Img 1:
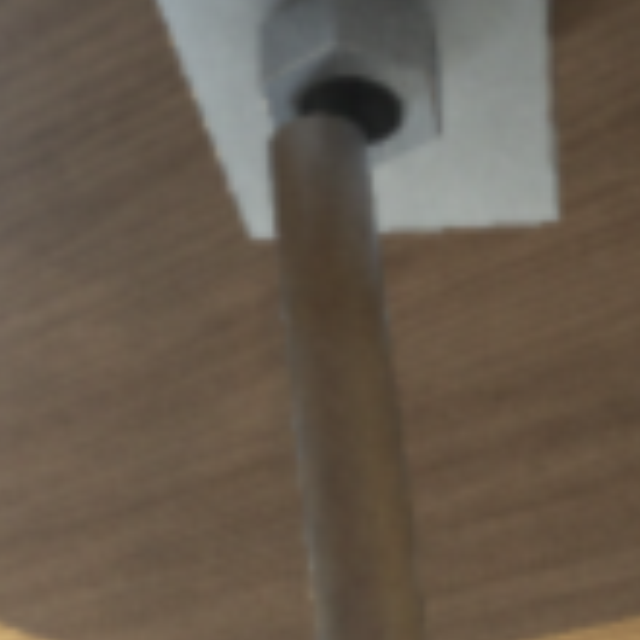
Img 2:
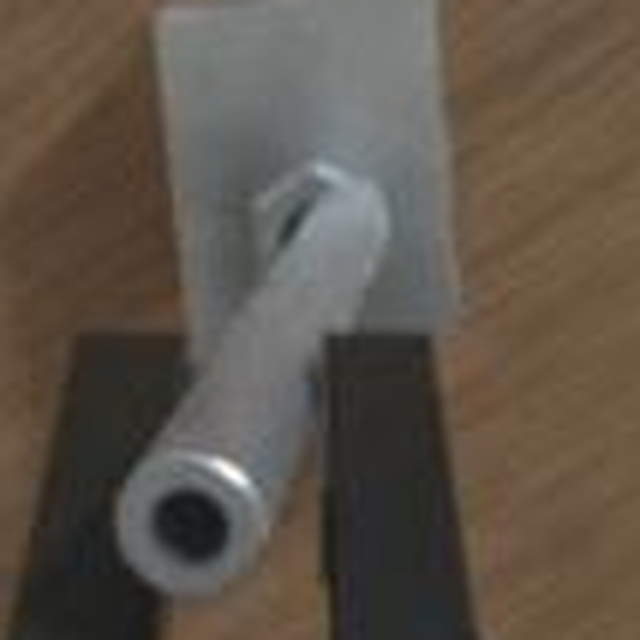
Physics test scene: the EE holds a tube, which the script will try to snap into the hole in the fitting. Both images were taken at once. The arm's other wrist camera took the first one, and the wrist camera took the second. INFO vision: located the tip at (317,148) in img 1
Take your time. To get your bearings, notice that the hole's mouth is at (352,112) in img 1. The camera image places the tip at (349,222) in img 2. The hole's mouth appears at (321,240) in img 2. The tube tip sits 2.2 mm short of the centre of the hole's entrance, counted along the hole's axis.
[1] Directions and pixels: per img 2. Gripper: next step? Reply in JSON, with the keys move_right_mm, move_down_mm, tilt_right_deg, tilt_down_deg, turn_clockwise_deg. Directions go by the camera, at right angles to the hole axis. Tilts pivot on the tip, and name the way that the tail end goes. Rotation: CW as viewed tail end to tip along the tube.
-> {"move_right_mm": -4.1, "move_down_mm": 3.1, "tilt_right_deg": 7, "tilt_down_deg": 0, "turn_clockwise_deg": 0}
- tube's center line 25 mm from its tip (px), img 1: (339,347)
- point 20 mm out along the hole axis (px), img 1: (348,272)
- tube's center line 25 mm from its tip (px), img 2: (330,259)
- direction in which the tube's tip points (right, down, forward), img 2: [0.12, -0.23, 0.96]
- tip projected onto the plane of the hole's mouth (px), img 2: (349,219)
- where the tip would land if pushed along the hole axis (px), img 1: (317,131)
